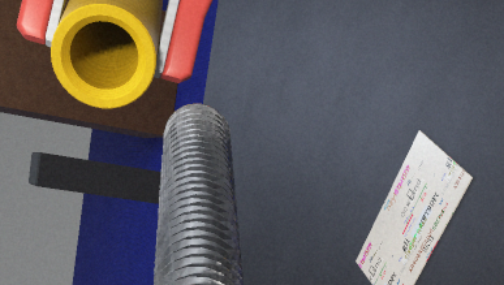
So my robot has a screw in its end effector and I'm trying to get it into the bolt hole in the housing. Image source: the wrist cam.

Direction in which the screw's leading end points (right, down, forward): [-0.01, -0.62, 0.79]
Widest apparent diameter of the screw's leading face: 60 px
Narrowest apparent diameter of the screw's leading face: 56 px
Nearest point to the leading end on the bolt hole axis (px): (95, 87)
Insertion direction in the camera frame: [-0.01, -0.62, 0.79]
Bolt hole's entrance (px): (103, 59)
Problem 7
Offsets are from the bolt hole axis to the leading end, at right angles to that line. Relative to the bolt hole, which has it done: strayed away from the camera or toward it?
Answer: away
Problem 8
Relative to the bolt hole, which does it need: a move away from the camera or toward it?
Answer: toward
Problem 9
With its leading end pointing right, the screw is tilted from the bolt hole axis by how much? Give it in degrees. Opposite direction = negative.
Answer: 0
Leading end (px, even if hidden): (196, 133)
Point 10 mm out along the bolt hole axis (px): (99, 73)
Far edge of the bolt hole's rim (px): (101, 92)
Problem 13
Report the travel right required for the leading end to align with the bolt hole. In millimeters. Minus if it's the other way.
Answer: -25
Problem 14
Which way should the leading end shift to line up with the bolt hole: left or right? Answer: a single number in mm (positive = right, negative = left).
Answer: -25
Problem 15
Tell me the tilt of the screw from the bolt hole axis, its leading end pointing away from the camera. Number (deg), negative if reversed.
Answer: 0
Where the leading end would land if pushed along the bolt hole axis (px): (196, 102)
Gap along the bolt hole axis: 19 mm
